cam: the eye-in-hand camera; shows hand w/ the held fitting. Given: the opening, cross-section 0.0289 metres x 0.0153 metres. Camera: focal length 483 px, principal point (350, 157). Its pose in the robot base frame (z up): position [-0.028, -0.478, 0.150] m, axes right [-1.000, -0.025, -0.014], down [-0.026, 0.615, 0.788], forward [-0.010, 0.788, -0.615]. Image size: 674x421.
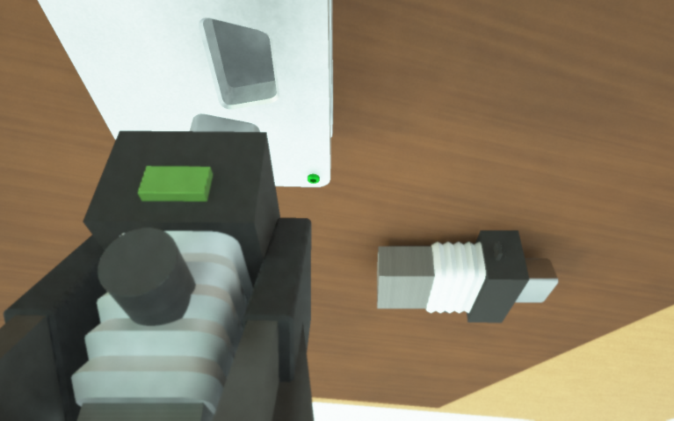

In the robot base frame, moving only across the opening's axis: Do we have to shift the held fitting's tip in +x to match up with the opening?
no
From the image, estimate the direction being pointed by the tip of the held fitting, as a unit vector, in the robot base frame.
[0.02, 0.03, -1.00]
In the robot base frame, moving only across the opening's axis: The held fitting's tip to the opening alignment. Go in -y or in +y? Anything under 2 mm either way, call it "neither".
-y
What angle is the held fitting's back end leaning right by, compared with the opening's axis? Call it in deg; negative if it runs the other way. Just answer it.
0.7
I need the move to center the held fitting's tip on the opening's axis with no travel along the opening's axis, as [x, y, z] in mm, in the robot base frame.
[-0.9, -11.3, 0.0]
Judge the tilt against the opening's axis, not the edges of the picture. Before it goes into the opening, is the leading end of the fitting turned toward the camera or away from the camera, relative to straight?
away
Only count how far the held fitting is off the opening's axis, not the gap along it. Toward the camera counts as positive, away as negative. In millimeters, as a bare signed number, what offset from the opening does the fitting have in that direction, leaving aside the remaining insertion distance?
-11.1
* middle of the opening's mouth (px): (242, 68)
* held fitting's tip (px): (235, 152)
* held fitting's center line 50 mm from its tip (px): (196, 359)
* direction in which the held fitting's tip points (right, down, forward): [-0.01, -0.77, 0.64]
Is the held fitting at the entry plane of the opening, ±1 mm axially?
no
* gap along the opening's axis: 18.3 mm
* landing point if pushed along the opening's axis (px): (245, 100)
